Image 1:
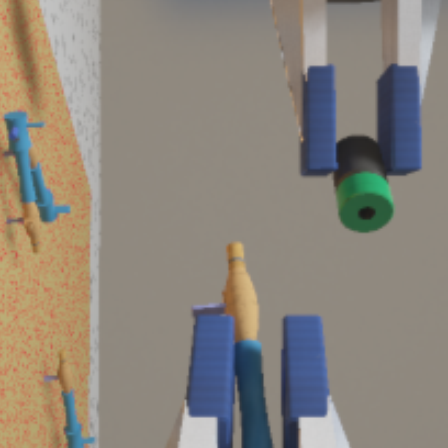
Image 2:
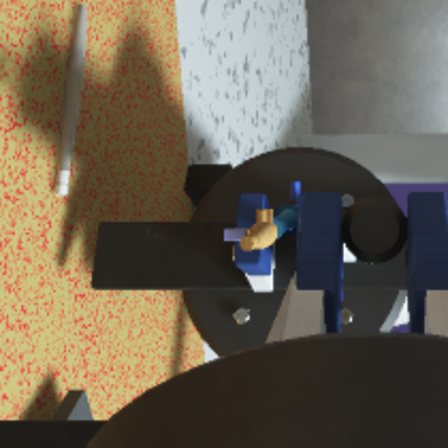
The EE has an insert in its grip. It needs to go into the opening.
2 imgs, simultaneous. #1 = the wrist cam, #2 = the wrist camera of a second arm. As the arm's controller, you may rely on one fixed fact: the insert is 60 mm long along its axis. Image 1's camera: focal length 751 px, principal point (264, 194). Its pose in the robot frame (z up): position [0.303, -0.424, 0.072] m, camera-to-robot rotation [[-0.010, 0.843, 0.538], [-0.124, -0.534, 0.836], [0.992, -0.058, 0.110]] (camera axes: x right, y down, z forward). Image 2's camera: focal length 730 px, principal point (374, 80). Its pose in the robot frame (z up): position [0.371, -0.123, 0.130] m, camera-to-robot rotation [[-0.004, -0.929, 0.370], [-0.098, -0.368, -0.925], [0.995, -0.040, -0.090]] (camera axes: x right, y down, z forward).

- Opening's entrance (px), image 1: (366, 213)
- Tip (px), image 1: (234, 246)
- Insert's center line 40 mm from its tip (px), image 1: (255, 424)
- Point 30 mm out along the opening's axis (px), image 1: (385, 312)
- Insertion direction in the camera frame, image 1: [-0.02, -0.64, 0.77]
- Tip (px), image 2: (246, 243)
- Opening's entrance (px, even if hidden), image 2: (374, 234)
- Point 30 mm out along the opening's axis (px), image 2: (374, 239)
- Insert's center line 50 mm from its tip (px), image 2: (291, 218)
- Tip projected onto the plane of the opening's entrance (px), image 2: (237, 242)
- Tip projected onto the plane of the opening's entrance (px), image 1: (234, 209)

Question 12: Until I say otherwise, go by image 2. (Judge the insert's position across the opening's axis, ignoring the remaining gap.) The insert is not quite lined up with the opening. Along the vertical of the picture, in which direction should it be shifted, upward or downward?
Upward

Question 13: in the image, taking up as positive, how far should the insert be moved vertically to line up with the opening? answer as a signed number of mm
+1.7 mm

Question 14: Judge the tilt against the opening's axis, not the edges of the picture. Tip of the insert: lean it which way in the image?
Right

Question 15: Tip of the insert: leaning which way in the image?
Left

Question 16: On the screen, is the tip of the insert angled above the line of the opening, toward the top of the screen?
No

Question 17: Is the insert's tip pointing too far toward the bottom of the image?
Yes

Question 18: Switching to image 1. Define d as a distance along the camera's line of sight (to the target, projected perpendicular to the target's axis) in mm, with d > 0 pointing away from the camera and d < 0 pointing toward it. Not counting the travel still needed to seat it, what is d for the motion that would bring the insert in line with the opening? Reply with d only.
5.0

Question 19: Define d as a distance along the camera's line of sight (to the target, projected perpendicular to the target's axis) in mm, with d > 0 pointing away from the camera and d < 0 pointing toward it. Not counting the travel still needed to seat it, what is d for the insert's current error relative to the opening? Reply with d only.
-5.0
